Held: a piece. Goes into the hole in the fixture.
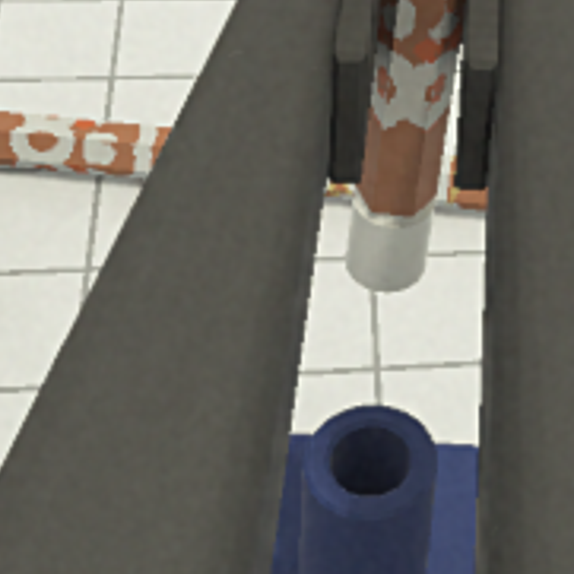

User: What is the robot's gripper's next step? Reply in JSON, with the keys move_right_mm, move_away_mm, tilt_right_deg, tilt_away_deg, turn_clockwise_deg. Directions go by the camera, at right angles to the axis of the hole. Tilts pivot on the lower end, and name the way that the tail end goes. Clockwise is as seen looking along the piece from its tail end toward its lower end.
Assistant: {"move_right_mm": -0.1, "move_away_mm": -4.1, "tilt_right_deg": -3, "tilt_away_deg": -3, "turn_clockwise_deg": 0}
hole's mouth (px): [371, 457]
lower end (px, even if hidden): [384, 270]
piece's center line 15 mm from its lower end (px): [402, 143]
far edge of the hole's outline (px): [373, 423]
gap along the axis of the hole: 20.9 mm
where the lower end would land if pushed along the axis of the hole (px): [374, 420]
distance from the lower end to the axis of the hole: 4.1 mm
